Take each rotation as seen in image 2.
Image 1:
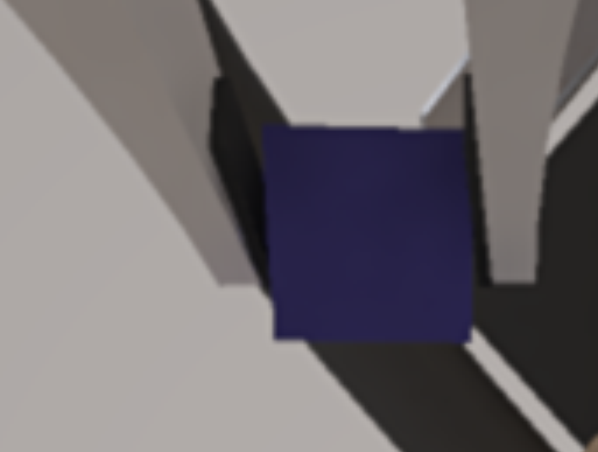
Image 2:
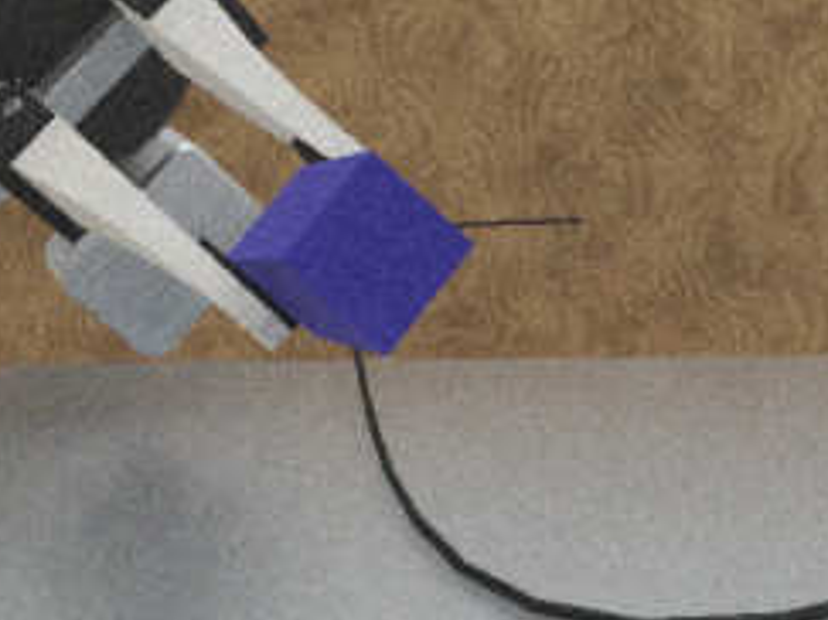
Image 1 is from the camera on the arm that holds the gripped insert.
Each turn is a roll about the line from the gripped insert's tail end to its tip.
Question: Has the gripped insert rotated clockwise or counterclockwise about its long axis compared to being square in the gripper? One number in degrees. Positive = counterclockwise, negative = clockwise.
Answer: 2
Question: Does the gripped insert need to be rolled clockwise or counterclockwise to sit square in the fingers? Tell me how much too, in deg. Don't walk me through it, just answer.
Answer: 2° clockwise
